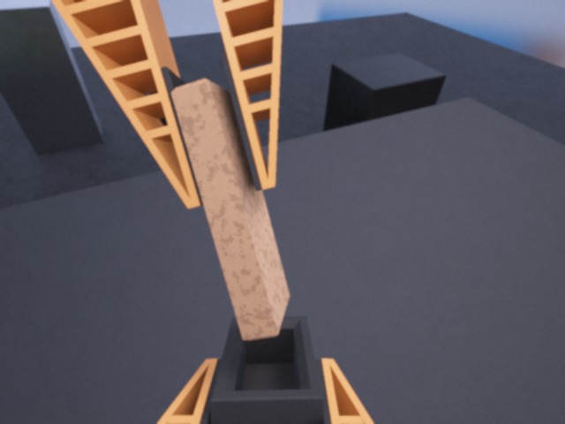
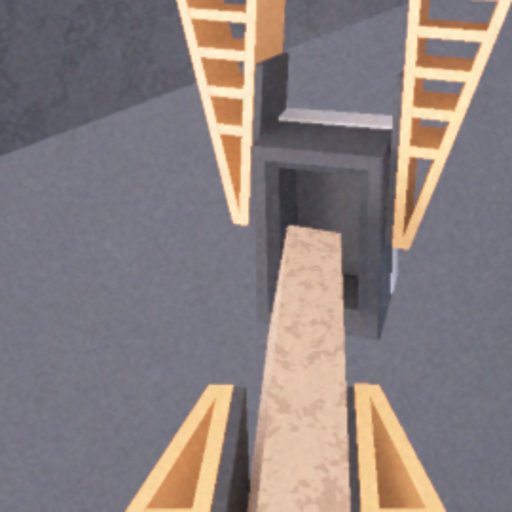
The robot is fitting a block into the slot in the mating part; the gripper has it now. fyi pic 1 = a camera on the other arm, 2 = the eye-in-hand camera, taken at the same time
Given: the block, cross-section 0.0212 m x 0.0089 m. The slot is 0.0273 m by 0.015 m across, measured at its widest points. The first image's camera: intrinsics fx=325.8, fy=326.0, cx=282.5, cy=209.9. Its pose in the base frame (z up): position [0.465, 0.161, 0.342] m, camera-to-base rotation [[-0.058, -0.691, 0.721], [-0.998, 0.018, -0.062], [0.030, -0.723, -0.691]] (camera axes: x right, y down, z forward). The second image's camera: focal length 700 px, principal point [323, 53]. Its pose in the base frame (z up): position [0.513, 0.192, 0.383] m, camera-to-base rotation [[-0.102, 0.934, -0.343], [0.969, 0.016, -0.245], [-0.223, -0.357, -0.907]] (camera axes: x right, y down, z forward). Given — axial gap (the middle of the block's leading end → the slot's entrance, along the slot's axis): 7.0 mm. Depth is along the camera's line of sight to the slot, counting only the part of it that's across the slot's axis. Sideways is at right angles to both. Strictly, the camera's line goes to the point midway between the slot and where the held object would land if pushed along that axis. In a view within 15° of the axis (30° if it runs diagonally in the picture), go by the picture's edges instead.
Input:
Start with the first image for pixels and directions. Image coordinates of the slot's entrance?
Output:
[268, 348]
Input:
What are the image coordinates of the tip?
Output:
[269, 318]
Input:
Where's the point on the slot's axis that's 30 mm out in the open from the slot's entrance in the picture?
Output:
[266, 238]
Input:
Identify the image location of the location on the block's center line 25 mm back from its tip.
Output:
[245, 231]
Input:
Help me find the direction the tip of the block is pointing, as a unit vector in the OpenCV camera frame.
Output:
[0.24, 0.96, 0.14]
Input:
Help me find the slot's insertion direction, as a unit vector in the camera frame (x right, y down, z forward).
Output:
[0.01, 0.99, 0.16]
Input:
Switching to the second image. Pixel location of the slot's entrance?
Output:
[316, 245]
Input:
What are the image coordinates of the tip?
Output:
[304, 280]
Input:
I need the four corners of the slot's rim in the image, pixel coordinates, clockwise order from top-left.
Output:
[275, 171], [357, 180], [356, 316], [278, 305]
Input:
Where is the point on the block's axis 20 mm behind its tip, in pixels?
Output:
[299, 358]
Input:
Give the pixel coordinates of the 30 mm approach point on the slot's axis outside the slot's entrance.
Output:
[262, 349]
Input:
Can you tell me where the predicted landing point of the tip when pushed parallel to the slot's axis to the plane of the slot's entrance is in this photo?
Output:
[314, 259]
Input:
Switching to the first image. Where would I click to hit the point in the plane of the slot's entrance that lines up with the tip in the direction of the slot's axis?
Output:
[270, 342]
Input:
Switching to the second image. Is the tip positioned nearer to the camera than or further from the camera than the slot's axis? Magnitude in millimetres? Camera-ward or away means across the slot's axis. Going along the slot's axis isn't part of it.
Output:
2.9 mm further
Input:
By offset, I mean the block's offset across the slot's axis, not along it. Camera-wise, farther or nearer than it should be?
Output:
Farther
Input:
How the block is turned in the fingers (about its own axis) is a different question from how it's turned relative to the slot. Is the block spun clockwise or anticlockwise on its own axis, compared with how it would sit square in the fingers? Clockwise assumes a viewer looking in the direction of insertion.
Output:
Clockwise
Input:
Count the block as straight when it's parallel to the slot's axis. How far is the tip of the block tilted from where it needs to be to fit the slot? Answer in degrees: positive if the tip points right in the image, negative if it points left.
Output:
-13°
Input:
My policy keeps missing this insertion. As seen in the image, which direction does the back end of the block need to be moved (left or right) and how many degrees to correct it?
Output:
Left, 13 degrees
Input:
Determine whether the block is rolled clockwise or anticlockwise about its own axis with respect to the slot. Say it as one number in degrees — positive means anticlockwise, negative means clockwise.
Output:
-10
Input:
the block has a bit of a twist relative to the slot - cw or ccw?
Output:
cw
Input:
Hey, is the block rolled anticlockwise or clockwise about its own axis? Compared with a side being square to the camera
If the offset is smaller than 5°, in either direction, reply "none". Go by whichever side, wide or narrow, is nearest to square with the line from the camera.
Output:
Clockwise
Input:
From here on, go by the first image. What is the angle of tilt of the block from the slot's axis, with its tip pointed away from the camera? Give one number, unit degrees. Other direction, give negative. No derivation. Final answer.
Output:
-1
